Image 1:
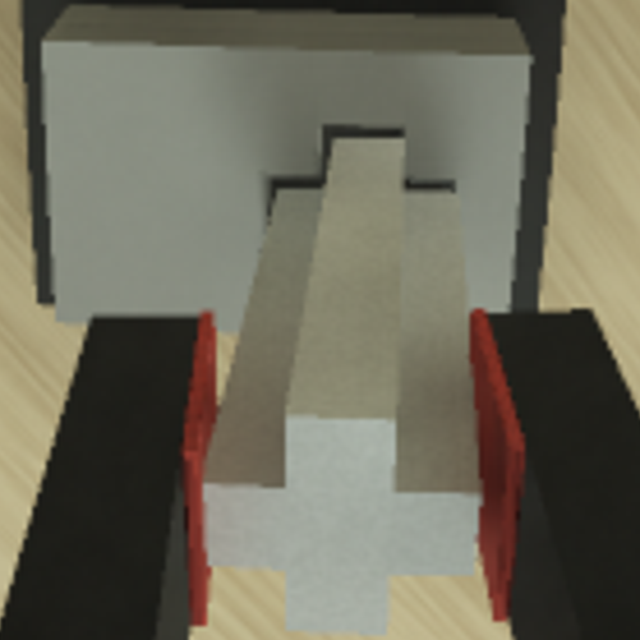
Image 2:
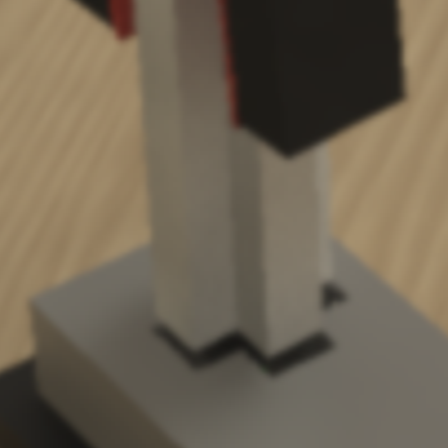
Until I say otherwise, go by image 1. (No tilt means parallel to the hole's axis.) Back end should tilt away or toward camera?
away
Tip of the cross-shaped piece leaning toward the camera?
No
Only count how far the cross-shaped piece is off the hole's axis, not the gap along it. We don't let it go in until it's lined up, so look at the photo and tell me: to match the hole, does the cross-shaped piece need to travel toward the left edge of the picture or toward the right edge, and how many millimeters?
Toward the left edge, 1.3 mm
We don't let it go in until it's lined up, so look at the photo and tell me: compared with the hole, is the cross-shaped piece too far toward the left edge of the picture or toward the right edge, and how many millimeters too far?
Toward the right edge, 1.3 mm
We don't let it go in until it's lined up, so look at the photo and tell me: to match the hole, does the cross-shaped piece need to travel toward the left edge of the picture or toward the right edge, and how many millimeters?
Toward the left edge, 1.3 mm
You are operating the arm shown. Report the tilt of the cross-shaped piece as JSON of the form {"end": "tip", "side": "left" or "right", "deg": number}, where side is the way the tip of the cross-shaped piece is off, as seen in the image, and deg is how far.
{"end": "tip", "side": "right", "deg": 2.5}
